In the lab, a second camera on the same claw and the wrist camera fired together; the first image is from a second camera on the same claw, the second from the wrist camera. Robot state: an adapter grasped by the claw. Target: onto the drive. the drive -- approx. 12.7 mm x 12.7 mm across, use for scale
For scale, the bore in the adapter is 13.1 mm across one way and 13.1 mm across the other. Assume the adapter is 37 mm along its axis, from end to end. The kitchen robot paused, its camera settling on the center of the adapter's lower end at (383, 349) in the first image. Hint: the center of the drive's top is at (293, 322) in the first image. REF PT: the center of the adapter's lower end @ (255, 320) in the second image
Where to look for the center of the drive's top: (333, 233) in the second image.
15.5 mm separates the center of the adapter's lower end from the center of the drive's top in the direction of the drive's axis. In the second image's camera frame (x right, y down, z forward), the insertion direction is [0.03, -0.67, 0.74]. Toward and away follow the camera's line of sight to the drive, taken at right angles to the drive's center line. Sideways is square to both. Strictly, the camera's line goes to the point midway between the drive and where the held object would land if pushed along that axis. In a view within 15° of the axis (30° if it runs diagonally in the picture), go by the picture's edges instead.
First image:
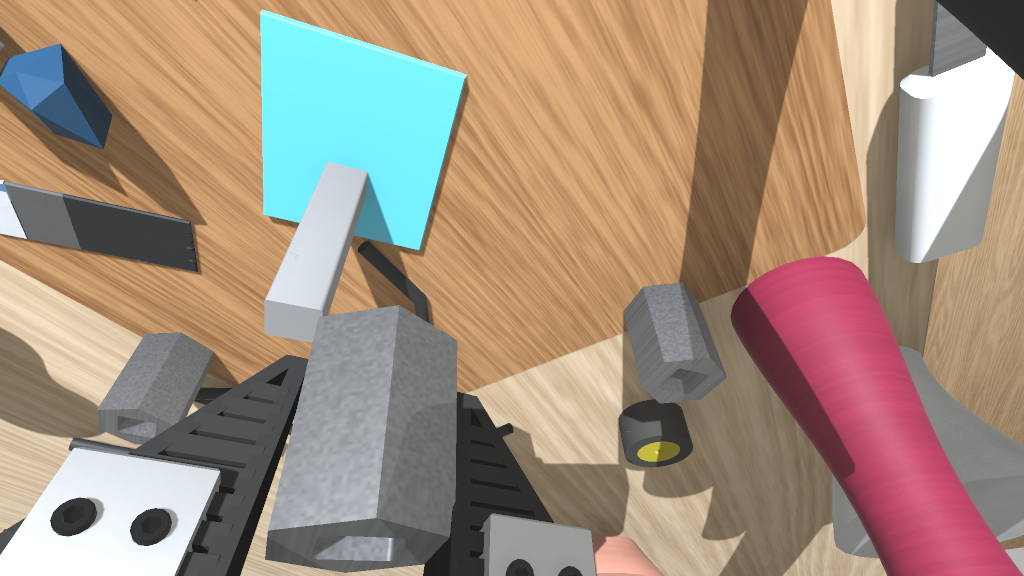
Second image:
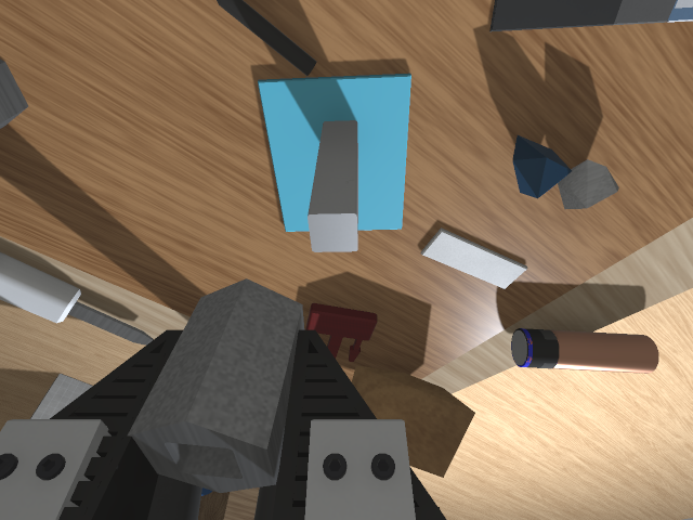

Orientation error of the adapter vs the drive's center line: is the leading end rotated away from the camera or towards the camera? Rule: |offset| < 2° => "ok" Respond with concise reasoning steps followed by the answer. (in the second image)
If it were straight, the adapter would be seen about 52° from end-on
It's seen about 51° from end-on
Its back end leans 52 - 51 = 1° towards the camera, so its leading end points away from the camera
Answer: ok
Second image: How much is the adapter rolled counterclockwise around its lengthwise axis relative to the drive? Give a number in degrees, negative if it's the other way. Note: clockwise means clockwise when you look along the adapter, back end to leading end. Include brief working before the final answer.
Across its leading end, its midline runs from (207, 316) to (304, 323)
Matched to the drive, that would run from (208, 318) to (304, 322)
So it's rolled about 3° clockwise
Answer: -3
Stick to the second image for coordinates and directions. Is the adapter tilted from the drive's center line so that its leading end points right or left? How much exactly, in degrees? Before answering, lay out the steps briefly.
Leading end at (255, 320)
30 mm back along its center line: (217, 427)
If it were straight, that would be at (227, 431)
The difference has a component of 10.8 px left
At about 4.89 px/mm, that's 10.8 / 4.89 = 2.2 mm
Its back end leans asin(2.2 / 30) = 4° that way, so its leading end points right
Answer: Right, 4°
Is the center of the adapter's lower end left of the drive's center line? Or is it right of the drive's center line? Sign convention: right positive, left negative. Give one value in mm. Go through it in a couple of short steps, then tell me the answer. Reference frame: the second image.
Leading end at (255, 320), drive at (333, 233)
Gap along the axis ≈ 15.5 mm
Pushed straight on, it lands at (265, 279)
Its miss has a component of 58.7 px left
Scale that way ≈ 3.6 px/mm
Offset = 58.7 / 3.6 = 16.3 mm
Answer: -16.3
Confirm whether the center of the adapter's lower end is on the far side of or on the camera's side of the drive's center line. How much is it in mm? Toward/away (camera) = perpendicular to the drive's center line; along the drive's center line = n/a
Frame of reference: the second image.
Far side, 21.3 mm
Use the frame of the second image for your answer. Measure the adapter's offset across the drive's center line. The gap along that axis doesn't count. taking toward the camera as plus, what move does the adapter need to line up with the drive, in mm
+21.3 mm
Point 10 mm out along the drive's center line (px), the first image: (280, 356)
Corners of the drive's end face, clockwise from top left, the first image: (264, 299), (322, 310), (319, 343), (264, 334)
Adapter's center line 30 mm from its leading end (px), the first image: (364, 503)
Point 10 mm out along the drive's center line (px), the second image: (331, 258)
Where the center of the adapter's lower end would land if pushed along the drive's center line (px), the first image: (394, 294)
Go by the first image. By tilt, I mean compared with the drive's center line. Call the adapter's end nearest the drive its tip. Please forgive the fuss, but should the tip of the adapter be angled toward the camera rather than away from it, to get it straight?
No
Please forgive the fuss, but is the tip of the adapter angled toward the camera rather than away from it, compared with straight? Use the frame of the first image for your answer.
Yes
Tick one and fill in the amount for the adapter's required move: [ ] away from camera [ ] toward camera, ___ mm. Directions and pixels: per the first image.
Away from camera, 18.4 mm
